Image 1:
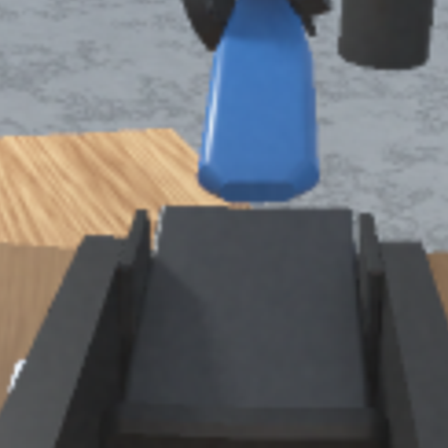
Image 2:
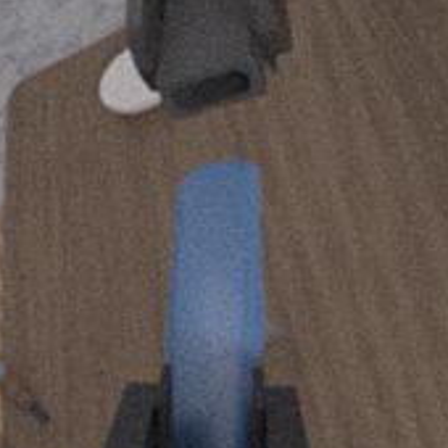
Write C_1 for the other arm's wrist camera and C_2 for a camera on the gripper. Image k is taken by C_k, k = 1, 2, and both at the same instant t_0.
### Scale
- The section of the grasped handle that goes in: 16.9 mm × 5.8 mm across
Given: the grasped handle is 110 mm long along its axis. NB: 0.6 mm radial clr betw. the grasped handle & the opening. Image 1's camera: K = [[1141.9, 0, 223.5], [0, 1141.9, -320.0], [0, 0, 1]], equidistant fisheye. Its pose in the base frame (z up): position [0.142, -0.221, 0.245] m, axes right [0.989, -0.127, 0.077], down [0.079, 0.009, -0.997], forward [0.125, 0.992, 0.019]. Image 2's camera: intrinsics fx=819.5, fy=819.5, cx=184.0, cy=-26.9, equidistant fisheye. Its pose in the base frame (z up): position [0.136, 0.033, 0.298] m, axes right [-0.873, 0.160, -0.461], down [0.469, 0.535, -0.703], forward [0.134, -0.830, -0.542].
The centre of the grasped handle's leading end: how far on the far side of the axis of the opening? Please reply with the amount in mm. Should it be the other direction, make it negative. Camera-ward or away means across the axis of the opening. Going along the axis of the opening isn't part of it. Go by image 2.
4.4
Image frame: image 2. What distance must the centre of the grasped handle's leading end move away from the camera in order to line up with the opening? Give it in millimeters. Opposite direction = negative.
-4.4
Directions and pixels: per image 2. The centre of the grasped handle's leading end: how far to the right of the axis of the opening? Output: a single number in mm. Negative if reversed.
2.1
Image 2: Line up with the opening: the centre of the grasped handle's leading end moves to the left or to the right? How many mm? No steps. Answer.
Left, 2.1 mm
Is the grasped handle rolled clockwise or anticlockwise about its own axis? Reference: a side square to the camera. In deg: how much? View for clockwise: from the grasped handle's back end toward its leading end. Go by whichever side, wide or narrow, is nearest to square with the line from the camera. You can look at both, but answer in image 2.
Anticlockwise, 20.5°
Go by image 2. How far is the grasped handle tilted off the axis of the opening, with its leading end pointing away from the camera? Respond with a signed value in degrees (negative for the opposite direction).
0.0
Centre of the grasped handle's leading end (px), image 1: [257, 192]
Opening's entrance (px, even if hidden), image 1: [255, 244]
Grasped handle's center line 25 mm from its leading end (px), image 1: [261, 108]
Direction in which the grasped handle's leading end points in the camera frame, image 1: [-0.05, 0.11, -0.99]
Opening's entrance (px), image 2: [211, 90]
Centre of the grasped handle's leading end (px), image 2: [218, 168]
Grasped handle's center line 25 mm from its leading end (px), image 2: [216, 263]
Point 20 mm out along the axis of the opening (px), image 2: [208, 153]
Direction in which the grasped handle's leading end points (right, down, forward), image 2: [0.05, -0.51, 0.86]
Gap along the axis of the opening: 19.7 mm
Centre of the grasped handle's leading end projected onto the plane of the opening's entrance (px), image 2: [220, 105]
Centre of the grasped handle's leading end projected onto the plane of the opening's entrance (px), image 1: [253, 276]
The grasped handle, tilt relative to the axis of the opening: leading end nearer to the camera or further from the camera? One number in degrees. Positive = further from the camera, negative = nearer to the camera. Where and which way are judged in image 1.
0.0
